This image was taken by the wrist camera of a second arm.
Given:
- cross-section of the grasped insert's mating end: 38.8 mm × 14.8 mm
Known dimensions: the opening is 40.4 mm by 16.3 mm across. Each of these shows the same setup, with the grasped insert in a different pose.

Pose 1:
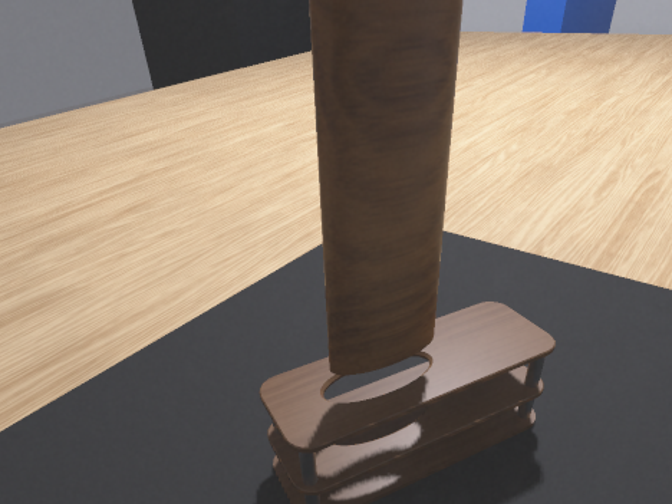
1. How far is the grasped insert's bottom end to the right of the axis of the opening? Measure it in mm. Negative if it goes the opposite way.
2
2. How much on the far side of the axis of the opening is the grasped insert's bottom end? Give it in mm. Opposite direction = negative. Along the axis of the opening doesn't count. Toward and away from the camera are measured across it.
-3

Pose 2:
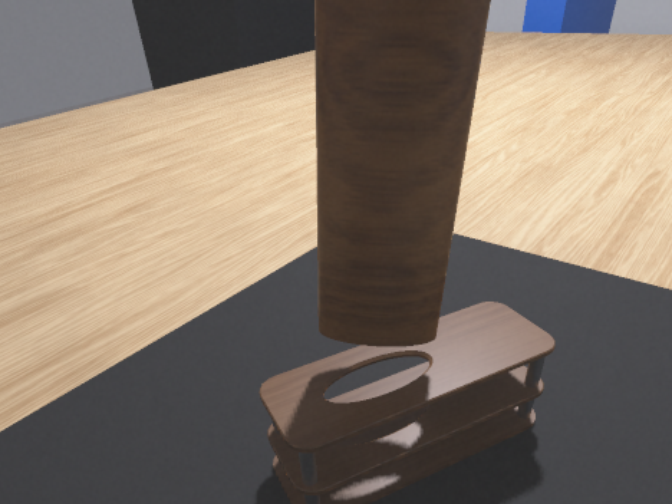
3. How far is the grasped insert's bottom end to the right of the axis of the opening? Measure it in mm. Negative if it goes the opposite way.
0
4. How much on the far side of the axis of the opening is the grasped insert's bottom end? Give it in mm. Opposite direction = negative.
7

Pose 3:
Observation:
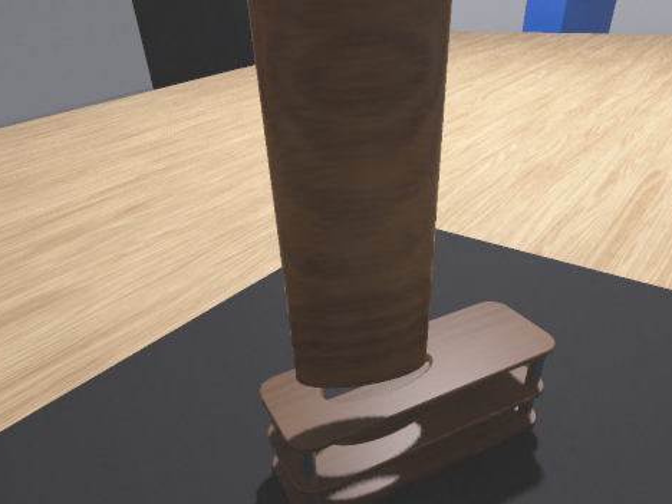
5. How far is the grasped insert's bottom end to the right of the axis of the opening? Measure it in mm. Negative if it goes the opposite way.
-5
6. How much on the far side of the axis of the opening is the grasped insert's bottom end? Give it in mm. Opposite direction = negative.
-15

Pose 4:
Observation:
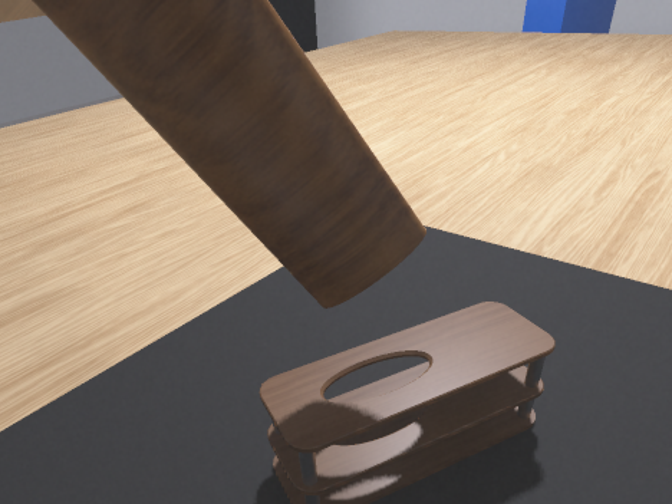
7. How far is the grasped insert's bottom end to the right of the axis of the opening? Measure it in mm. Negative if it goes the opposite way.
-2
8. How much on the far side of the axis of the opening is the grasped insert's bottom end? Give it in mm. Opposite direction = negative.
7

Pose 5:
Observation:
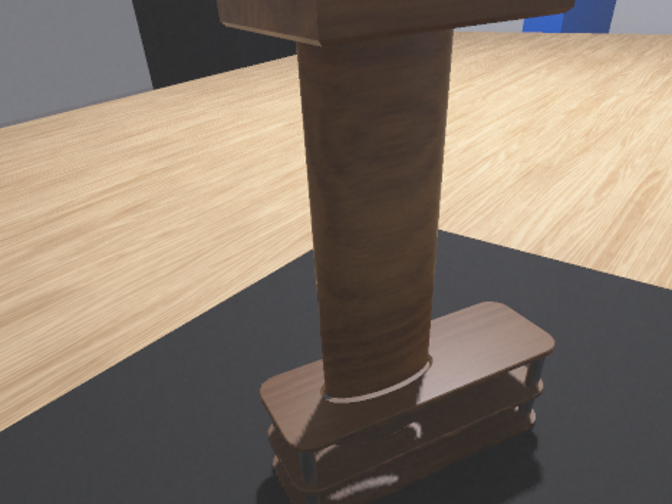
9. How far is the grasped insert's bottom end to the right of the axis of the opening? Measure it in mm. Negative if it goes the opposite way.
0
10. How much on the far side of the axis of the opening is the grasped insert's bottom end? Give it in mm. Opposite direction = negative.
0

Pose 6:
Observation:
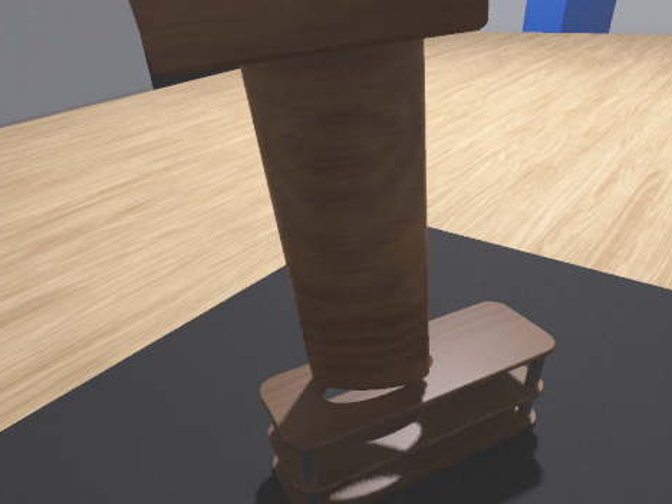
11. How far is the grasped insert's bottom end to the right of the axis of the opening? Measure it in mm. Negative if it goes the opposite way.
-3
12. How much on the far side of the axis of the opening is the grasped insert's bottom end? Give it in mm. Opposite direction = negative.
-2

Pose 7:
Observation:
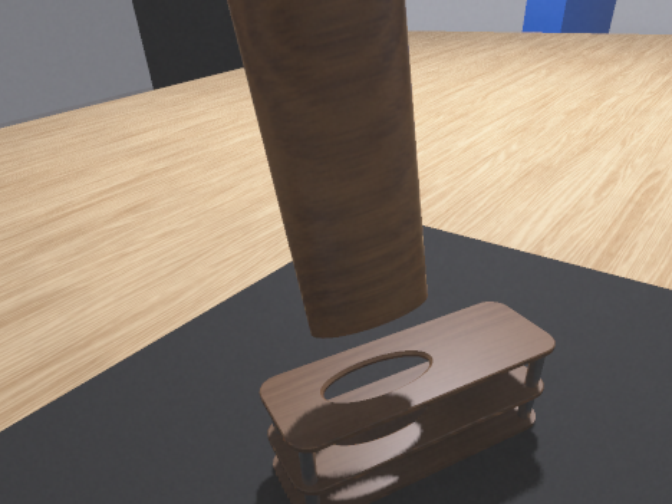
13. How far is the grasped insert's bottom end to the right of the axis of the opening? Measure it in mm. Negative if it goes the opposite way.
-2
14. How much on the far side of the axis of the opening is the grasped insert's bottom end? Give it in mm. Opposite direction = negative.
1

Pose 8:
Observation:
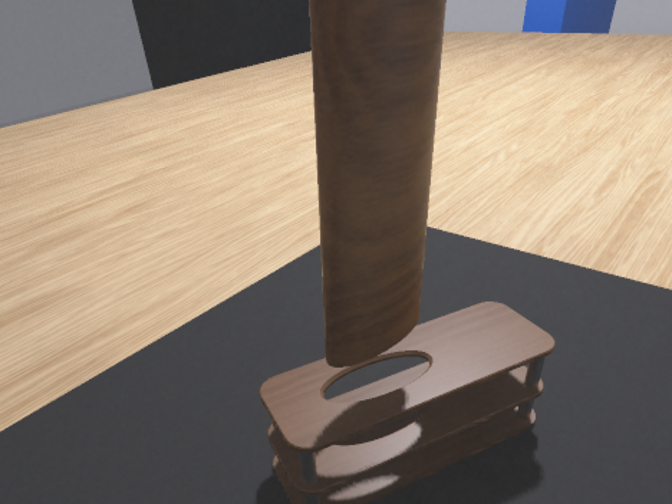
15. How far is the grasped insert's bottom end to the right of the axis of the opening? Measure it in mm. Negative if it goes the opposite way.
-1
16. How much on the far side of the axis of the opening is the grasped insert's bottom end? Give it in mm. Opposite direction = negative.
-6
